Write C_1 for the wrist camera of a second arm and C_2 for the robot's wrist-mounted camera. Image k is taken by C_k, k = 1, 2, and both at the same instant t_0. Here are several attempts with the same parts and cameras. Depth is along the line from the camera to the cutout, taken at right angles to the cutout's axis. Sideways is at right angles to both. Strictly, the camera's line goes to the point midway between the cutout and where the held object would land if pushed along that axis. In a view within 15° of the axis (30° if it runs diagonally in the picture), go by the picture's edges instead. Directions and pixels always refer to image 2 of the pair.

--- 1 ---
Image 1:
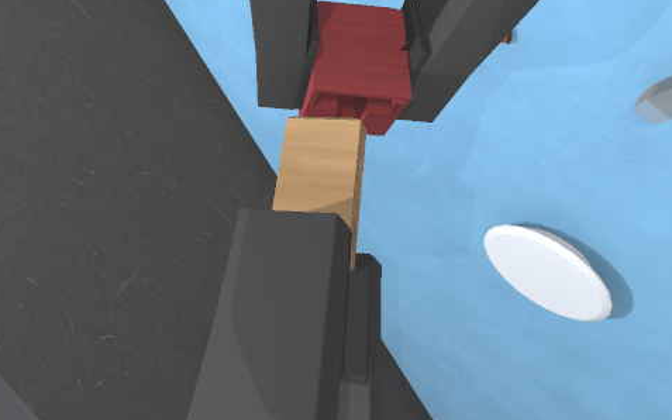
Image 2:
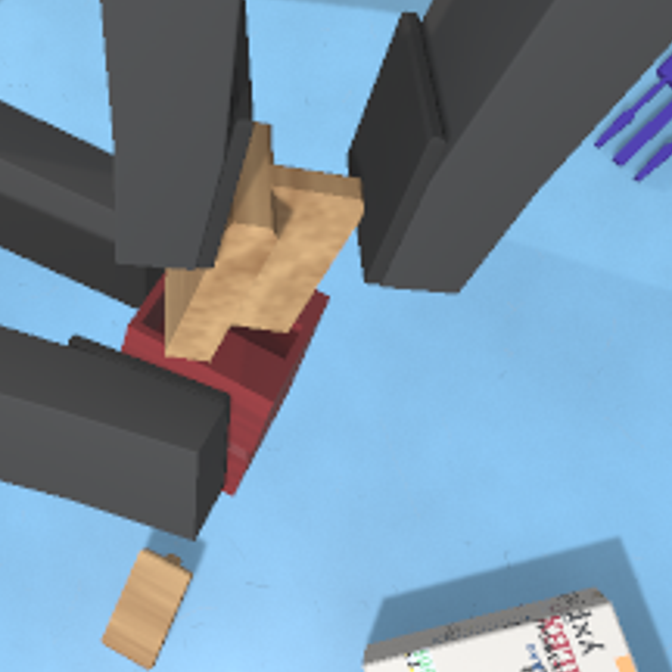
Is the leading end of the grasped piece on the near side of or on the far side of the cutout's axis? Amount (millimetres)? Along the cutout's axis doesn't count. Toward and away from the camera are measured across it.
4.0 mm to the near side

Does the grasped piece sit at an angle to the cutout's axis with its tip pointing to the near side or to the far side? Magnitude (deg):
7° to the far side

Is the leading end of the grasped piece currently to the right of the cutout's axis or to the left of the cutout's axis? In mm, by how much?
0.8 mm left

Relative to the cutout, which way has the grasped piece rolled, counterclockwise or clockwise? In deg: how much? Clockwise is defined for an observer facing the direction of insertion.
27° counterclockwise

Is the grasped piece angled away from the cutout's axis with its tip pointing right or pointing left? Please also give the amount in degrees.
5° left
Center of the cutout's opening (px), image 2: (231, 310)

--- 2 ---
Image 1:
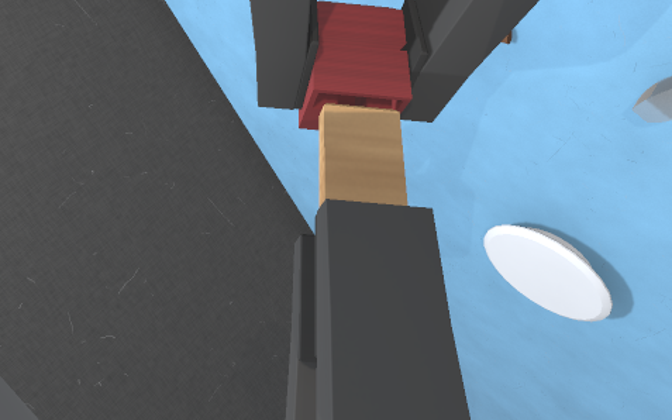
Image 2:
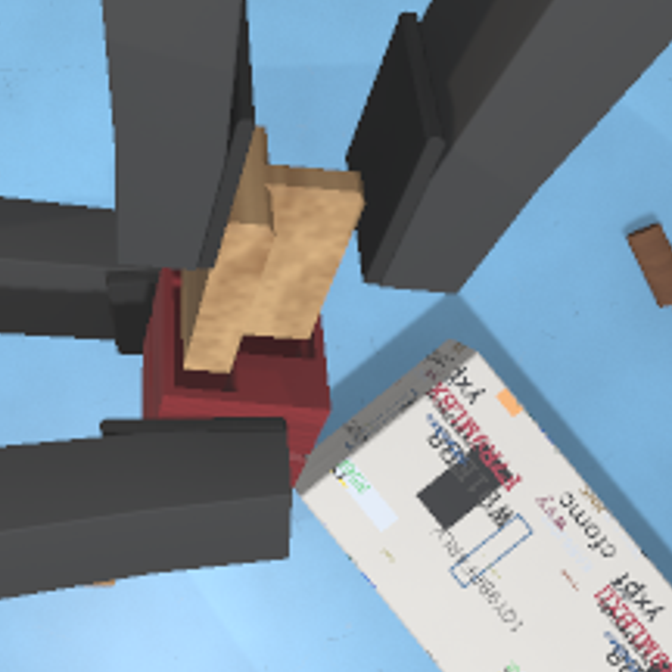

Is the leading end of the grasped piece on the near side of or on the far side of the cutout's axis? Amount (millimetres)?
0.1 mm to the far side

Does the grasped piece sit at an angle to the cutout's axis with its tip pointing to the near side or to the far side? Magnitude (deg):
0°

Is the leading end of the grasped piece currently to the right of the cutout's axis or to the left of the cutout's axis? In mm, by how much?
0.4 mm left

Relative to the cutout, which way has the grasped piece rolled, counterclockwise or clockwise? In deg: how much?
0°

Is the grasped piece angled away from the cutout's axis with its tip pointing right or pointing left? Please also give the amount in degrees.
0°
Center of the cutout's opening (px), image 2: (243, 331)

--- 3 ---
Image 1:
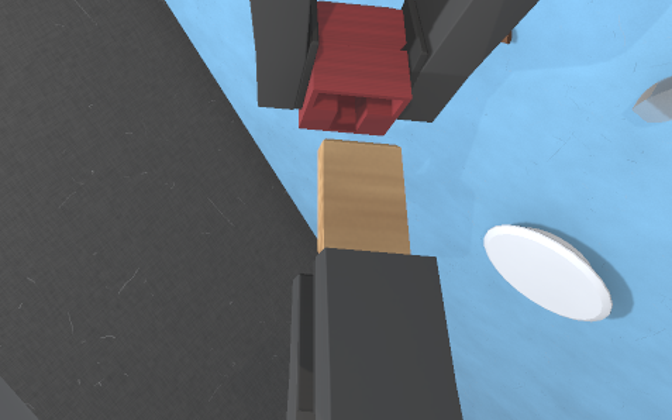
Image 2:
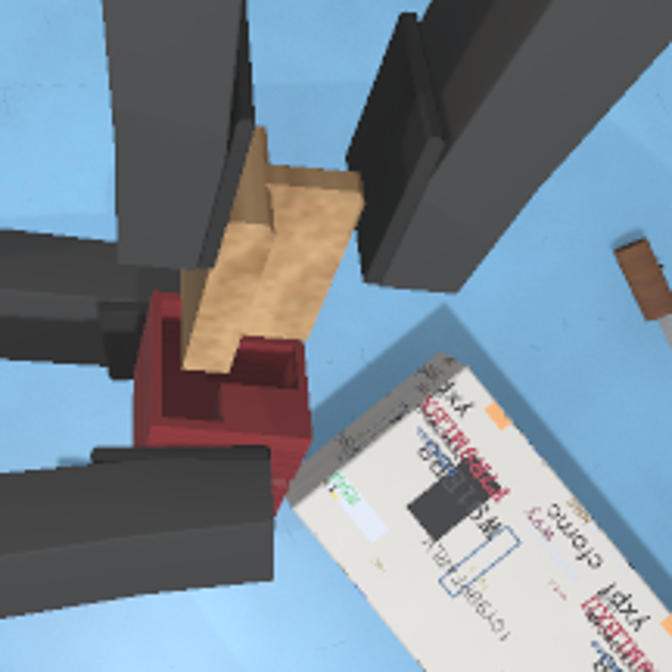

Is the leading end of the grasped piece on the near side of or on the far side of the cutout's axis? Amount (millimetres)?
0.0 mm

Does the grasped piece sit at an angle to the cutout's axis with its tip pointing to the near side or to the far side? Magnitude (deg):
0°

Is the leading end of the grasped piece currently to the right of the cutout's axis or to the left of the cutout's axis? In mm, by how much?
0.0 mm

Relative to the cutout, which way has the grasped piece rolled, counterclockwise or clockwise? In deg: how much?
0°

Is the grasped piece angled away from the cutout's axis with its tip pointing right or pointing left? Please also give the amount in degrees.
0°
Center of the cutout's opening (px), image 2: (229, 361)

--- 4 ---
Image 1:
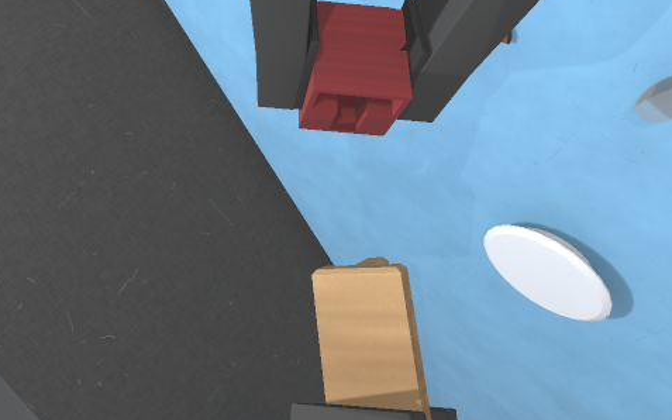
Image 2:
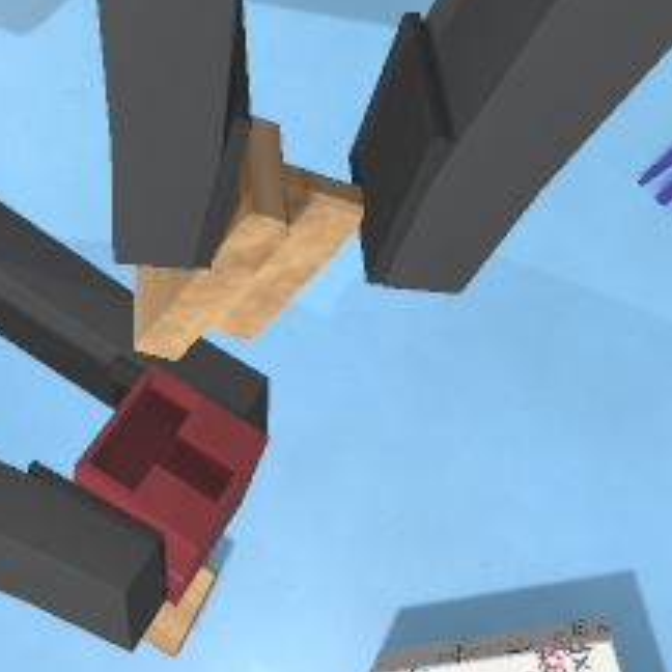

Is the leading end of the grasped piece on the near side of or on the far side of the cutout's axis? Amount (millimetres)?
1.8 mm to the far side

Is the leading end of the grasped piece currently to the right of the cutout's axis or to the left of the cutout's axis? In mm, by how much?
2.9 mm left

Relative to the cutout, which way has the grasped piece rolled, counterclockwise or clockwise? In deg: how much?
32° counterclockwise

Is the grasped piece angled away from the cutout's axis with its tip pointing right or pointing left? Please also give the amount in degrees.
17° left
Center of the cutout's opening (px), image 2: (173, 450)

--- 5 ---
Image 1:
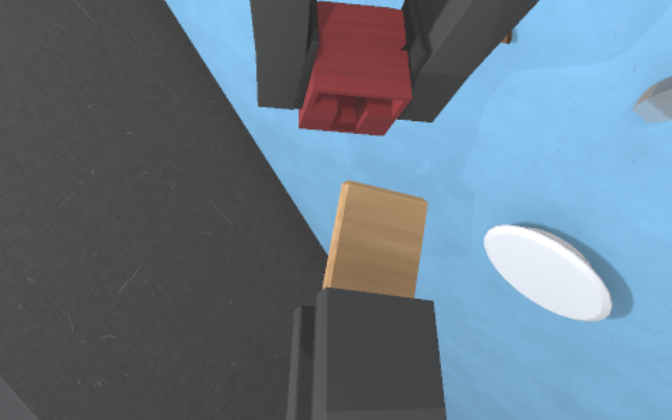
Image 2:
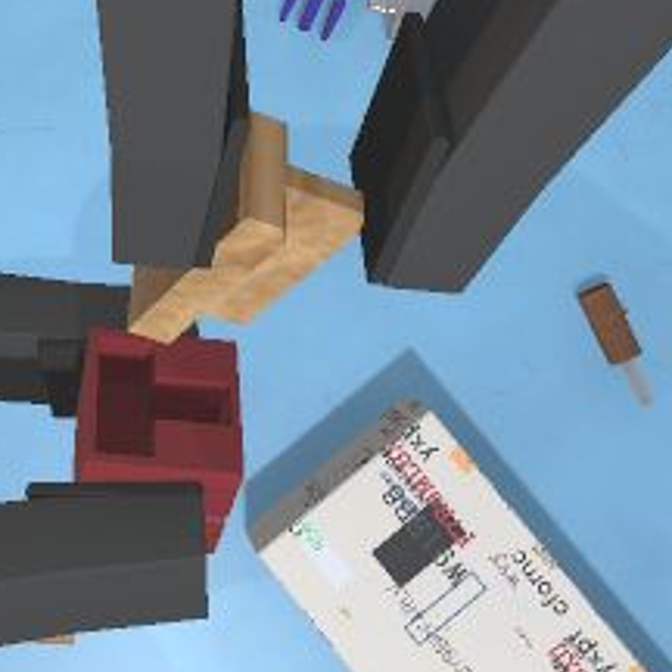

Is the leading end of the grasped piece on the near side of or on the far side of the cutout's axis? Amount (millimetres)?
4.9 mm to the far side

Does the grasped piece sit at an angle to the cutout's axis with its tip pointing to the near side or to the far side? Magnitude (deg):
4° to the far side

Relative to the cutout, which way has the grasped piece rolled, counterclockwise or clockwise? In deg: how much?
2° clockwise

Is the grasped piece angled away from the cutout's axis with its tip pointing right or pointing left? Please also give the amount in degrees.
20° left
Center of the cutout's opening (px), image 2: (164, 398)
